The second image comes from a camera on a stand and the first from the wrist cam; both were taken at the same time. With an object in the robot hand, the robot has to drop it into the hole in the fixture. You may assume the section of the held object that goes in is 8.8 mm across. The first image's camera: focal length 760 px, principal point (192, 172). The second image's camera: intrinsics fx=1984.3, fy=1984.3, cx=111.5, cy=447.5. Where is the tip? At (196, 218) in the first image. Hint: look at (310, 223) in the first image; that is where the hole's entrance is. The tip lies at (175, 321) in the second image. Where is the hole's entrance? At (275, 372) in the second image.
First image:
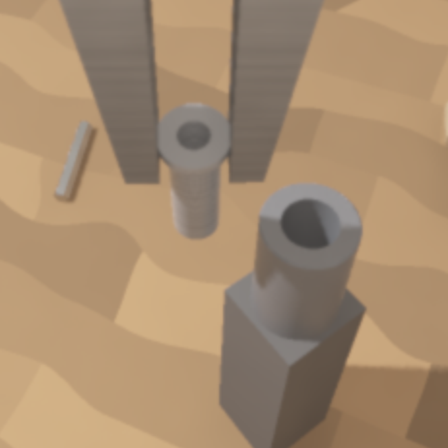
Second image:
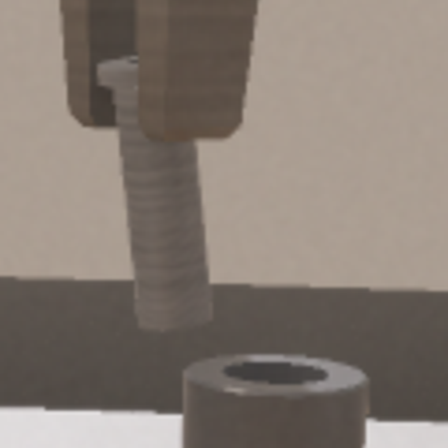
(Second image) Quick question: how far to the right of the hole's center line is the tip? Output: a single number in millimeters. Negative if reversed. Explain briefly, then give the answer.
Tip at (175, 321), hole at (275, 372)
Gap along the axis ≈ 1.8 mm
Pushed straight in, it lands at (175, 336)
Its miss has a component of 102.0 px to the left
Scale that way ≈ 8.95 px/mm
Offset = 102.0 / 8.95 = 11.4 mm
Answer: -11.4
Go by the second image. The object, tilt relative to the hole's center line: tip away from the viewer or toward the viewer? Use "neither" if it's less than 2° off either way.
Away
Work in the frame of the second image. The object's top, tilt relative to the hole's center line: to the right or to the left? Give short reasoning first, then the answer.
Tip at (175, 321)
20 mm back along its center line: (158, 150)
If it were straight, that would be at (181, 148)
The difference has a component of 22.4 px to the left
At about 8.8 px/mm, that's 22.4 / 8.8 = 2.5 mm
Its top leans asin(2.5 / 20) = 7° that way, so its tip points to the right
Answer: Left
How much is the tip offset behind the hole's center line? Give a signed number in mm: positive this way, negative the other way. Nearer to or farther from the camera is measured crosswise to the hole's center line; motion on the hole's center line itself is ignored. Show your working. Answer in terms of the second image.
The second image: tip at (175, 321), hole at (275, 372)
The first image: tip at (196, 218), hole at (310, 223)
Let g be the gap along the axis, d the offset away from the second image's camera, and s the offset to the right in the second image
s ≈ -11.4 mm
In the second image it looks 5.5 mm out along the axis: 0.98 g + 0.21 d + 0.01 s = 5.5
In the first image it looks -21.1 mm across the axis (right is positive): -0.96 d + 0.29 s = -21.1
Solving: g = 1.8 mm, d = 18.5 mm
Answer: +18.5
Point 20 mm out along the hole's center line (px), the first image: (323, 158)
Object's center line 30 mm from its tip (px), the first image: (193, 135)
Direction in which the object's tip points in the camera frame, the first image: [0.02, 0.48, 0.88]
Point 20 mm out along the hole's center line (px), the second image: (284, 185)
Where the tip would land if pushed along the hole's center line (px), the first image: (196, 223)
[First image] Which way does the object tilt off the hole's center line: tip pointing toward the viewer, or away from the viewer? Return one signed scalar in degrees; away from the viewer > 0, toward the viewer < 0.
+8
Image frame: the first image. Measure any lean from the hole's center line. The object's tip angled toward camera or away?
away
